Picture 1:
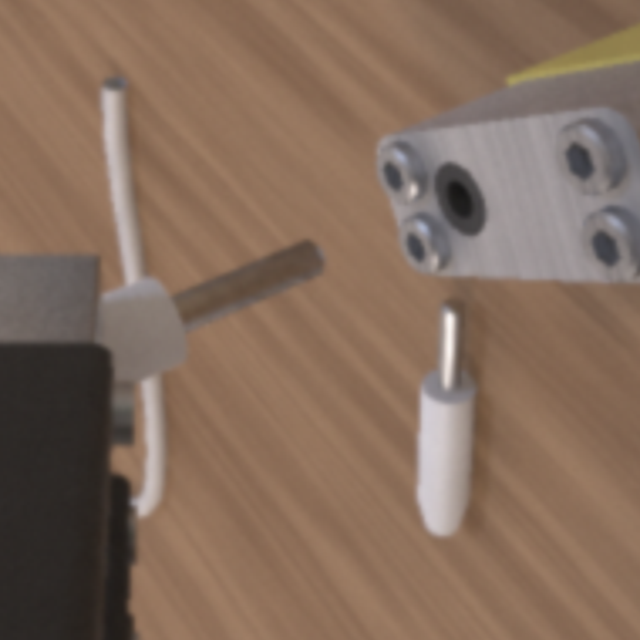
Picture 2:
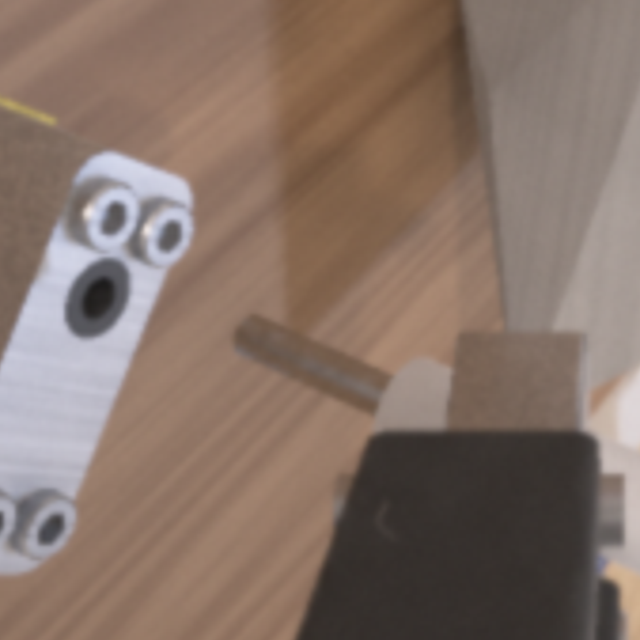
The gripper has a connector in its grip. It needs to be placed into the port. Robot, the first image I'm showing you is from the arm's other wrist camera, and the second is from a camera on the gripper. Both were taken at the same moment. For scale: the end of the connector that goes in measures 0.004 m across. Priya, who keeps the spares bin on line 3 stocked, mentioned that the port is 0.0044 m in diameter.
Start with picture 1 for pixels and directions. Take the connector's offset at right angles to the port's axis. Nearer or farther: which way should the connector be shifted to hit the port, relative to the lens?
Nearer

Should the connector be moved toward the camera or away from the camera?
toward the camera

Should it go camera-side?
Yes.
